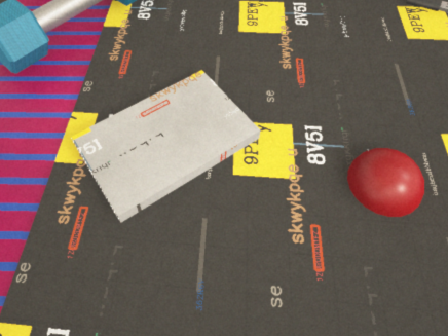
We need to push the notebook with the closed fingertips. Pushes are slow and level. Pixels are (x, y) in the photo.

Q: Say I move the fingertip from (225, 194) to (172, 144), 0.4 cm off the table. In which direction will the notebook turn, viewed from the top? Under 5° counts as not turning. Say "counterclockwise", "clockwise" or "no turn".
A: no turn
